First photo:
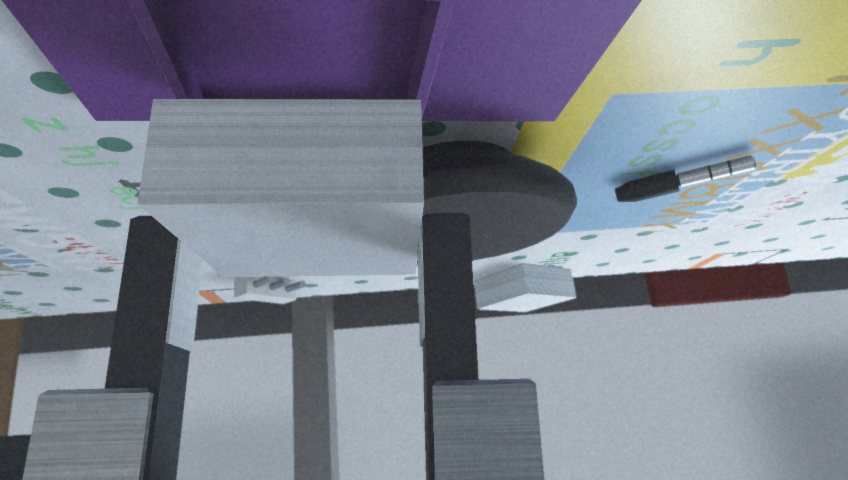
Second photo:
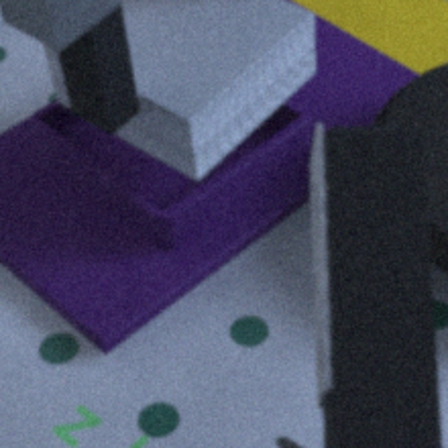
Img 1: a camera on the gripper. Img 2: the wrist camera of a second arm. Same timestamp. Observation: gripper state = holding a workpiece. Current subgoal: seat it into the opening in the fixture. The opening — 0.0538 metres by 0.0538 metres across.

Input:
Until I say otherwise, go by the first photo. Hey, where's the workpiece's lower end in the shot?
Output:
(309, 159)
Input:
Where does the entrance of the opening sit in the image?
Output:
(304, 81)
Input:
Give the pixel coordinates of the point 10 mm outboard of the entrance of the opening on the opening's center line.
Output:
(305, 120)
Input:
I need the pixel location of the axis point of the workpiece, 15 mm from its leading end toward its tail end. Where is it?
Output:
(306, 219)
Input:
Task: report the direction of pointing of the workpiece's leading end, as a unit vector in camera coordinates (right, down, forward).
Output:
[-0.03, -0.95, 0.32]
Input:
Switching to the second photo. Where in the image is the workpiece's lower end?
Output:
(187, 87)
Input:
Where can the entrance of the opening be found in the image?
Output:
(170, 116)
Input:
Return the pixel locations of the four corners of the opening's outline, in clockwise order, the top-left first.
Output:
(37, 117), (176, 34), (301, 115), (163, 212)
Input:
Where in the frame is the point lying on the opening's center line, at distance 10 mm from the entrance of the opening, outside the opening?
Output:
(168, 90)
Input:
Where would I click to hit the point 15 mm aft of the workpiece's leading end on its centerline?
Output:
(182, 46)
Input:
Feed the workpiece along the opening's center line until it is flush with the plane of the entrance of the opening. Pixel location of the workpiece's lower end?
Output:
(190, 129)
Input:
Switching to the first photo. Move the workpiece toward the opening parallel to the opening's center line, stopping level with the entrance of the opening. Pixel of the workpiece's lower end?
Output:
(307, 101)
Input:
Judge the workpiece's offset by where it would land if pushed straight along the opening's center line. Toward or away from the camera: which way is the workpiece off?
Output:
Away from the camera
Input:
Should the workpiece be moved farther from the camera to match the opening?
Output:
No
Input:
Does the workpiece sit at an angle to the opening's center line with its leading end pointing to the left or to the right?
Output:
Right
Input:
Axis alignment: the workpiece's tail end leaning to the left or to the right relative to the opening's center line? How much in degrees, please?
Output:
3.6° left
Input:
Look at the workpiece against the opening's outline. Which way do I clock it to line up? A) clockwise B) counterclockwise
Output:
A
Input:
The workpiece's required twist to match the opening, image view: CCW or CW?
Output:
CW
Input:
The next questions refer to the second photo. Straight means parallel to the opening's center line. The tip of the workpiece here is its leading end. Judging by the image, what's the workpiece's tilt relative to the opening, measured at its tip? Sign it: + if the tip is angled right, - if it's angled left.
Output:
2.8°
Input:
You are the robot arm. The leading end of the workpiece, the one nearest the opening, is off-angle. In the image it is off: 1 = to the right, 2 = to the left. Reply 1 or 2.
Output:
1
